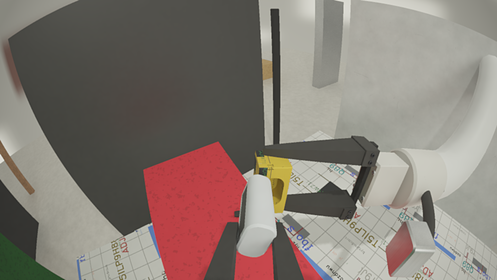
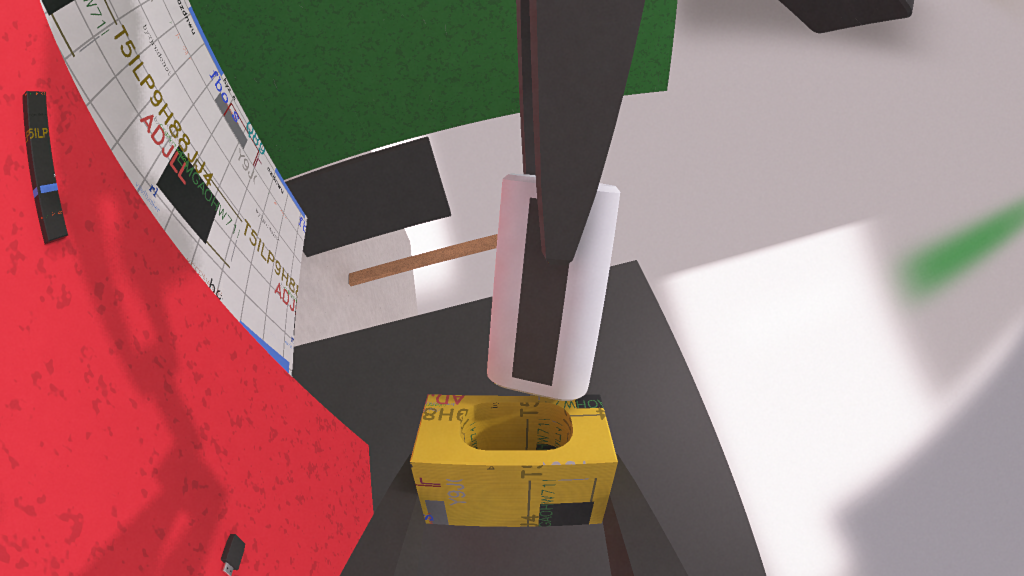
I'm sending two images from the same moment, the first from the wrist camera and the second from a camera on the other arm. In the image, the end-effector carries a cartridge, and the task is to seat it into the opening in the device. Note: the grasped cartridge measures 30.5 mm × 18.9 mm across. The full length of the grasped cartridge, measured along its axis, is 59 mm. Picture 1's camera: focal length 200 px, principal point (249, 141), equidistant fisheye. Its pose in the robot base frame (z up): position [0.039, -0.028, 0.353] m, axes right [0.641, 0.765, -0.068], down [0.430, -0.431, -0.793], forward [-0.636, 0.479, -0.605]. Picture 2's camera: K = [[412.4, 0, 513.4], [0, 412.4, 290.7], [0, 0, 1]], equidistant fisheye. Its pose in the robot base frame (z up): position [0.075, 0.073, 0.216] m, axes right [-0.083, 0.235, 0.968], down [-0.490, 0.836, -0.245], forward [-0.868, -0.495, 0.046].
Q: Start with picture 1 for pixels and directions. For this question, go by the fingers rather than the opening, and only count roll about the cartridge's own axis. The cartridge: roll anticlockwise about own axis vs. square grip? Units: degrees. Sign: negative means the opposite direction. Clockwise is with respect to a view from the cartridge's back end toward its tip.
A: -21.1
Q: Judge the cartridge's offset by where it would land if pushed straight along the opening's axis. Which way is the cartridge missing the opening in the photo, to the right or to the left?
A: It's missing it to the left.
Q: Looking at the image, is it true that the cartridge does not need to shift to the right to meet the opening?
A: No
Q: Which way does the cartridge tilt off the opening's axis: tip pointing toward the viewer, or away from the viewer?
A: away
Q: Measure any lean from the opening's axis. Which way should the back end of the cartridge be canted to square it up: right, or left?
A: It should be canted right.
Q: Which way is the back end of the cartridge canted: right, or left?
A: It's canted left.
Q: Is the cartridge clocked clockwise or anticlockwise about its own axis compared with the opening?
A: clockwise
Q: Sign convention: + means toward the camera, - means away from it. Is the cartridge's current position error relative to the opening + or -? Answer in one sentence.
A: The error is +.
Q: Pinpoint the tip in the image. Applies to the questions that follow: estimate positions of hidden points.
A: (255, 189)
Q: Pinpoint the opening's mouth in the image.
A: (272, 192)
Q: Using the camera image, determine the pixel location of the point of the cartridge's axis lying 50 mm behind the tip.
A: (255, 232)
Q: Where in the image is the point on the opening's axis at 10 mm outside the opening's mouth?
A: (274, 200)
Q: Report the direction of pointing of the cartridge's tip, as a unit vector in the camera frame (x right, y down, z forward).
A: [0.03, -0.34, 0.94]
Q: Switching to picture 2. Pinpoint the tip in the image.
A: (537, 381)
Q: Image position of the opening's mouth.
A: (516, 425)
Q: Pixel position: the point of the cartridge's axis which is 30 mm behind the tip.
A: (550, 286)
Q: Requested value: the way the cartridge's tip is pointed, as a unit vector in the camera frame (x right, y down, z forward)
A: [-0.09, 0.95, 0.31]
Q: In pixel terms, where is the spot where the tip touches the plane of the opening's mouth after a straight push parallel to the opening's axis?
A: (537, 391)
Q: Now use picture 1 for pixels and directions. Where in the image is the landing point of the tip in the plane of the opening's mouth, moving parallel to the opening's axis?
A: (255, 186)
